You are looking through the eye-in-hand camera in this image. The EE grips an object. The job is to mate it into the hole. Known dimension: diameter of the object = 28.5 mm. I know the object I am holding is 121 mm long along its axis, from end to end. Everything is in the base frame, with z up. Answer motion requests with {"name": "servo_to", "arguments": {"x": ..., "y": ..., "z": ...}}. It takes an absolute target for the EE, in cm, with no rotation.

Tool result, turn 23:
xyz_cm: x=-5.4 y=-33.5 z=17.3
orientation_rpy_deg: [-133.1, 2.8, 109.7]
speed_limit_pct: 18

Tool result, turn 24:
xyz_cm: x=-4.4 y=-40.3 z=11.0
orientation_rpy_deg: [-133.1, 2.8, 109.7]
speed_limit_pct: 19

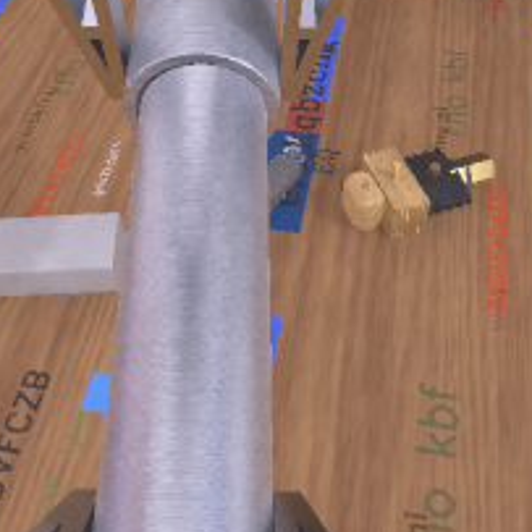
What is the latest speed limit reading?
19%
